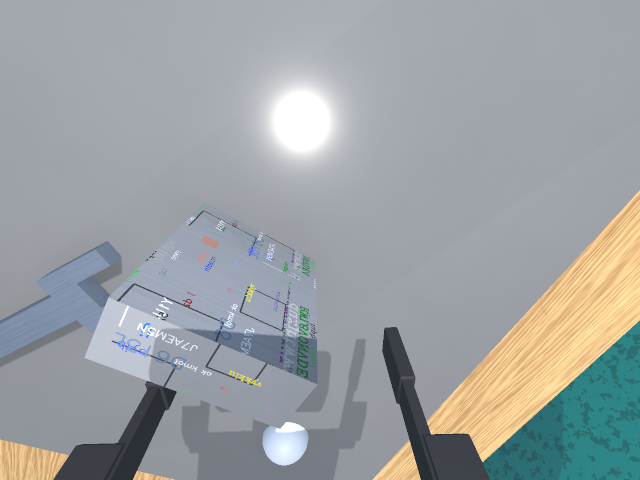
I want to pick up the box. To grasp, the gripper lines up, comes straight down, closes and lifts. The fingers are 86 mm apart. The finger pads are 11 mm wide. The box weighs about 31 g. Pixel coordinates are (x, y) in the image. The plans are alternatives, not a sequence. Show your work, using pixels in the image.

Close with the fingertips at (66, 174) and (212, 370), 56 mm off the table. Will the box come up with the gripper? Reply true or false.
Way in: clear.
The fingers overlap it by 24 mm from their tips.
They meet a corner or a slope.
That's too steep for friction to hold.
Answer: false

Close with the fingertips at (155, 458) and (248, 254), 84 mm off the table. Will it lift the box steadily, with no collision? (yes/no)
Way in: clear.
Between the pads: nothing. They close 4 mm short of it.
Answer: no
